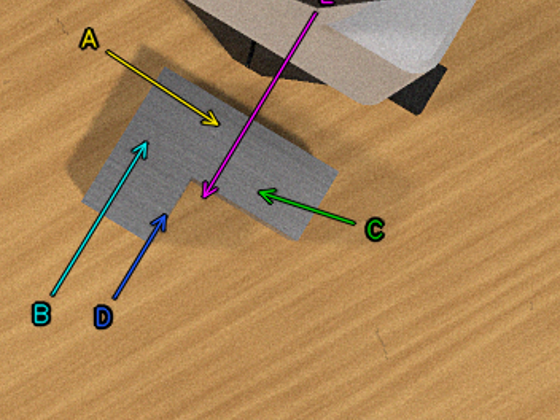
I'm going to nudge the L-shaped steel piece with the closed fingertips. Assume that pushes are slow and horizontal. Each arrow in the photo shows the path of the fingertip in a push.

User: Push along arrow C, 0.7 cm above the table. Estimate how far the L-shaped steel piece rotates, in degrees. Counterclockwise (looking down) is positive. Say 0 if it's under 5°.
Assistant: 0
